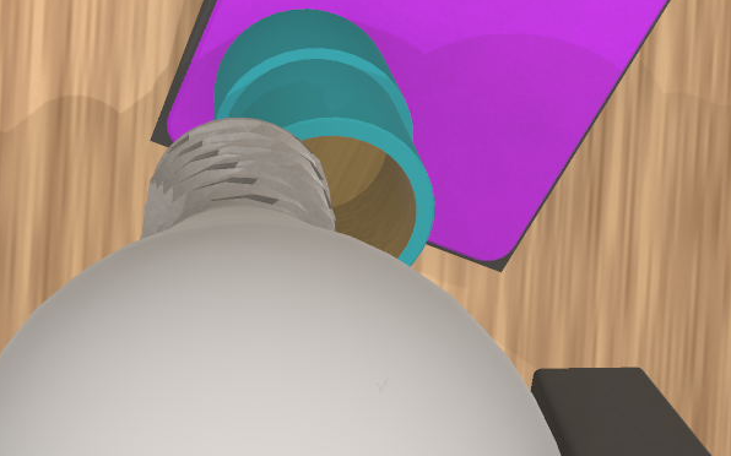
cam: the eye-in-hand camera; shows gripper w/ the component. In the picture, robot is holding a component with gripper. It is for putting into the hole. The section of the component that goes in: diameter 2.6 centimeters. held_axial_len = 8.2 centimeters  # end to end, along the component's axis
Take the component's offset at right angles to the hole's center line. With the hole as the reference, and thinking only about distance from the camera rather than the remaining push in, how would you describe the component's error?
Closer to the camera than the target

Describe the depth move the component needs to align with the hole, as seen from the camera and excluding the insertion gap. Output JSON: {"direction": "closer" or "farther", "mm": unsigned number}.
{"direction": "farther", "mm": 9.8}

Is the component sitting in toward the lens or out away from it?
in

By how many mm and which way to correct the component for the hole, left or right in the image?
13.0 mm right
